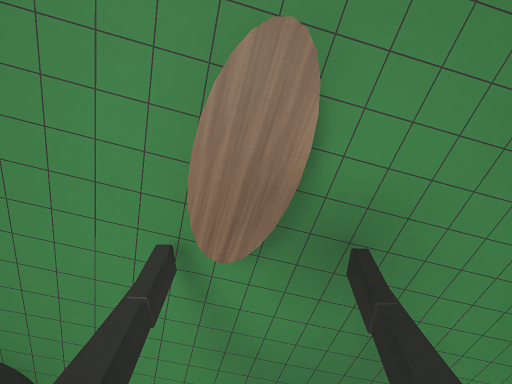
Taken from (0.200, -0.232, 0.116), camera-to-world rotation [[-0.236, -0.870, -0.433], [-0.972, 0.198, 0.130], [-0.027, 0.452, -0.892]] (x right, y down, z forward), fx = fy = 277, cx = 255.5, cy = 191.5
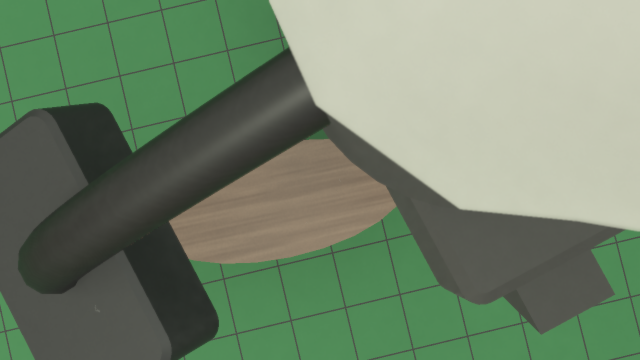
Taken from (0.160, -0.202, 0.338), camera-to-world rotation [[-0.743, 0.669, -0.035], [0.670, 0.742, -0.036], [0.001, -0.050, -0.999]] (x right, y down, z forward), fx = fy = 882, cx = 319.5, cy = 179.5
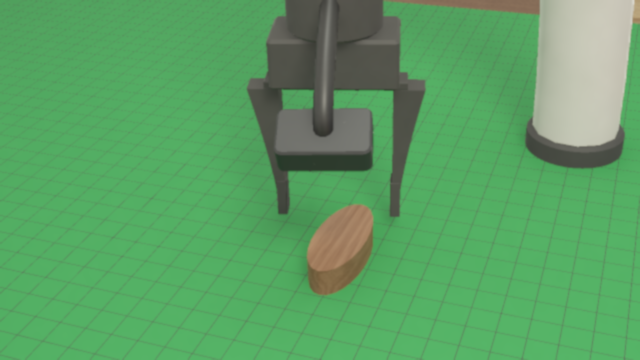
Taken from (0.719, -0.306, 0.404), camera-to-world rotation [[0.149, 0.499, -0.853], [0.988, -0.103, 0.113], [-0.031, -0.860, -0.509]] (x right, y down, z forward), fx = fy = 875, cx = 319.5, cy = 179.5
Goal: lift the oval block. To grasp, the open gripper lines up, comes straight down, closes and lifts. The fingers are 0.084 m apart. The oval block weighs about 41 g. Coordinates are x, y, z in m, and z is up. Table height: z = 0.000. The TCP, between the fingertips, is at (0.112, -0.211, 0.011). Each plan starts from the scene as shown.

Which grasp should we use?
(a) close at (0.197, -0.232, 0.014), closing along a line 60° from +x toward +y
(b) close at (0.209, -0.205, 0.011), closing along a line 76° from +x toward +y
(a)

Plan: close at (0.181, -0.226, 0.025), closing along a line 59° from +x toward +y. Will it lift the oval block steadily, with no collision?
No

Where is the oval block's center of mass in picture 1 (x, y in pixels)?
(248, 155)

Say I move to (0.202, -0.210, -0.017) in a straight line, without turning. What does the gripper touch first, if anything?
The table

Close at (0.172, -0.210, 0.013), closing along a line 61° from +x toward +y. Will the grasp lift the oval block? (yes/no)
yes

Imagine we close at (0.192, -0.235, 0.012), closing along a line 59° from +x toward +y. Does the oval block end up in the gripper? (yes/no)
yes
